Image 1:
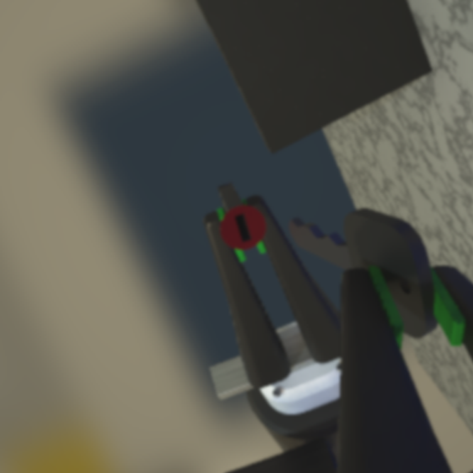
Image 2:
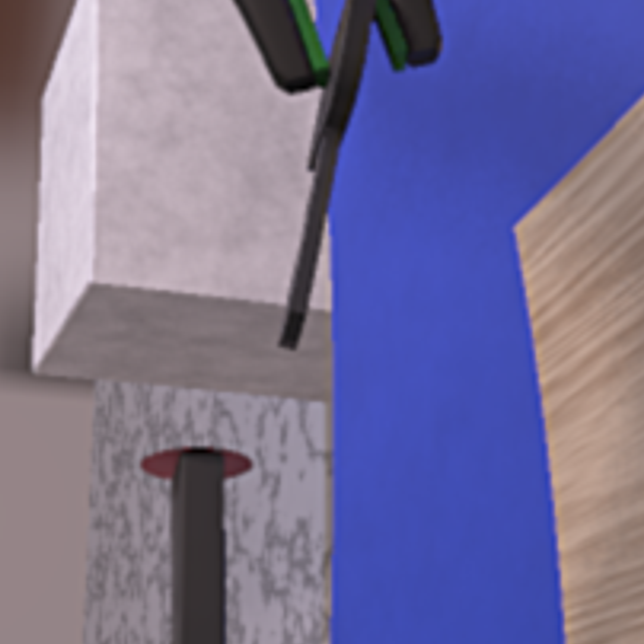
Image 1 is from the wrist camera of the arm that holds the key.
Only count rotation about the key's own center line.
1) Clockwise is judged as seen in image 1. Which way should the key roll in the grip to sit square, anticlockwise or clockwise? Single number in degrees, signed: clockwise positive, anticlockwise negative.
16
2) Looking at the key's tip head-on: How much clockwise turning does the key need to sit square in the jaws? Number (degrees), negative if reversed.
-16
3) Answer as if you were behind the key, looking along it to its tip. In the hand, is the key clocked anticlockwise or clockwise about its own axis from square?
Anticlockwise
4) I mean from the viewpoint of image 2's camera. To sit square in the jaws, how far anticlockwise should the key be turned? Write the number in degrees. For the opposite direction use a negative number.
16
